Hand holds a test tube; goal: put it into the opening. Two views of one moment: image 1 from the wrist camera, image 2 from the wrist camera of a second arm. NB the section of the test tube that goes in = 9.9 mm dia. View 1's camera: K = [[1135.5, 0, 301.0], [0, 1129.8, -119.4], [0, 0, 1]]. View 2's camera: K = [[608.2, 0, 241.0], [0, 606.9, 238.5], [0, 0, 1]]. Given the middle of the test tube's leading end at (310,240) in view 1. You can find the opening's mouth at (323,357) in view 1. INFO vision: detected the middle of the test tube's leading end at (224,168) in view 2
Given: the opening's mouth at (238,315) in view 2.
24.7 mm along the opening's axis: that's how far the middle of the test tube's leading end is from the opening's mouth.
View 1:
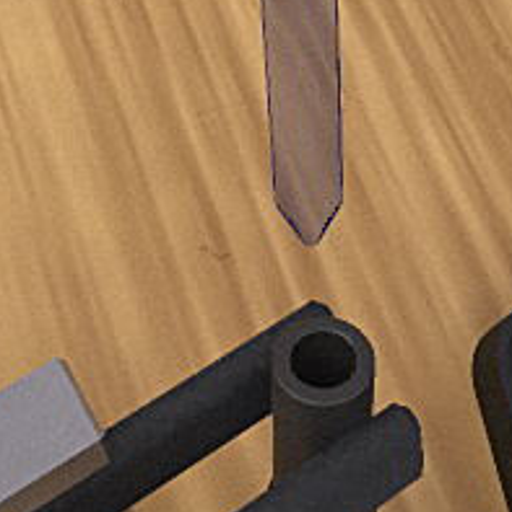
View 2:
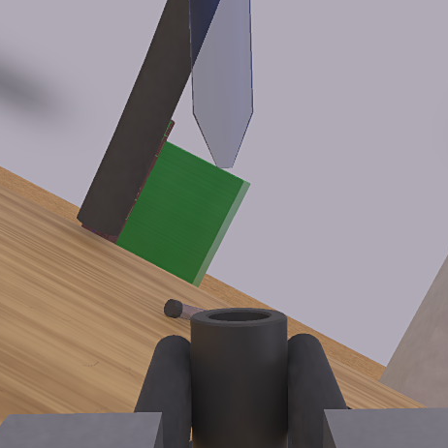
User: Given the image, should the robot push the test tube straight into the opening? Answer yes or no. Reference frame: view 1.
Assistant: No. Tilt the test tube's back end 2 degrees to the right, pivoting on its tip. Move the test tube 2.1 mm to the right and 1.1 mm nearer to the camera. Then guide it straight in.
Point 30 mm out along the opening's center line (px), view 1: (325,220)
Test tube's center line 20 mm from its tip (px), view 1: (306,138)
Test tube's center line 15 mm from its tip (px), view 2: (221,75)
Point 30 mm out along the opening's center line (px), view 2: (236,136)
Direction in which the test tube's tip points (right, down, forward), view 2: [0.03, 1.00, 0.08]
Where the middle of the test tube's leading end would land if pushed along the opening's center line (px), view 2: (226,316)
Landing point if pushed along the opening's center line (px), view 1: (310,351)
